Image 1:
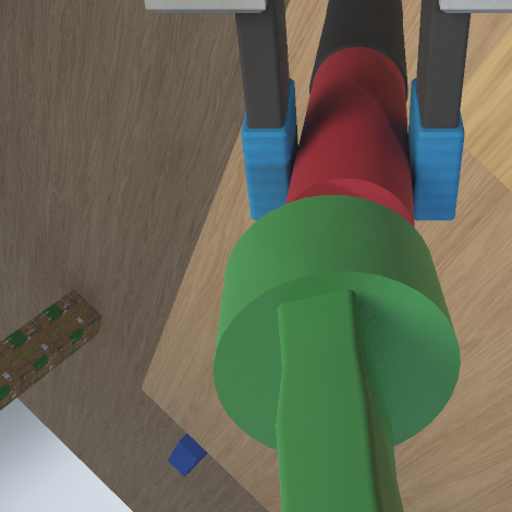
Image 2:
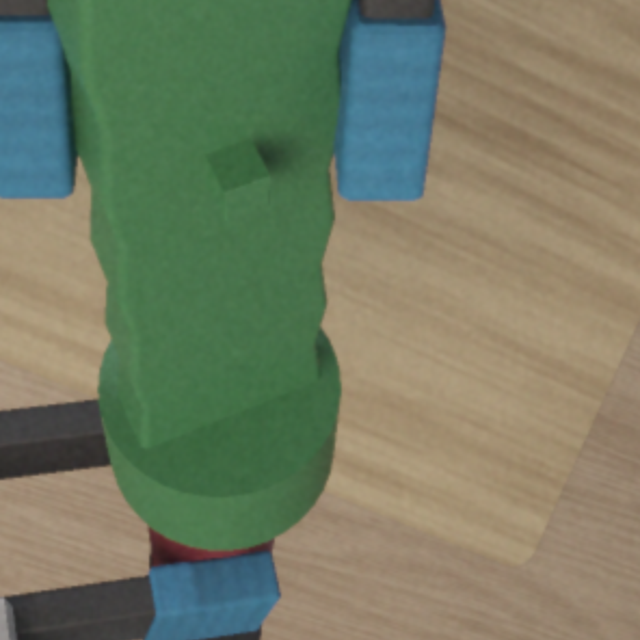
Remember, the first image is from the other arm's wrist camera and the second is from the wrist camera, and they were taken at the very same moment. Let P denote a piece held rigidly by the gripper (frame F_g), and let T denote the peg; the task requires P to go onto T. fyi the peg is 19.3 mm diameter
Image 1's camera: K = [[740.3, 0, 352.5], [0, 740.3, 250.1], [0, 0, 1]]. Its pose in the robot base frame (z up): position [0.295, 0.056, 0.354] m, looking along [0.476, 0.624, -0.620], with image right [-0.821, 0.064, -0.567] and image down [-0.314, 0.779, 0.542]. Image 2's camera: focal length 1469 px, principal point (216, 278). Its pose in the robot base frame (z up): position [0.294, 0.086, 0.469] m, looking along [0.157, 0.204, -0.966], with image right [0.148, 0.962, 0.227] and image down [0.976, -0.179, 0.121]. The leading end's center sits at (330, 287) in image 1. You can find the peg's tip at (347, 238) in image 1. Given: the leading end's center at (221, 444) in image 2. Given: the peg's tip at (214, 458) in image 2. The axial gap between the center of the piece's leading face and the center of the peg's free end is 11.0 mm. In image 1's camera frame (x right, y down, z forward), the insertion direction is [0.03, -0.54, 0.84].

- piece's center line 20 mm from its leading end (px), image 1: (340, 393)
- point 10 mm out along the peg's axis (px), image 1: (344, 279)
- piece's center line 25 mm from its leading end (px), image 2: (217, 349)
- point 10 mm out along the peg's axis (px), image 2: (214, 434)
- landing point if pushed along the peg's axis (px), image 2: (220, 470)
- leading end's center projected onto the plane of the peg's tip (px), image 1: (335, 242)
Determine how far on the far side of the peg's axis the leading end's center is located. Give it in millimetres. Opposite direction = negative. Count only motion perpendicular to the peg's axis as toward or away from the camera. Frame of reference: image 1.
+0.7
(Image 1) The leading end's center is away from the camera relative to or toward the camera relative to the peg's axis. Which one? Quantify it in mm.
0.7 mm away
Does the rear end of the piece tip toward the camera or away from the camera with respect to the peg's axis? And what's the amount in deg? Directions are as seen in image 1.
1 degree toward
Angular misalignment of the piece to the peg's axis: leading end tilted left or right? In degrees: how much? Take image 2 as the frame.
2 degrees right
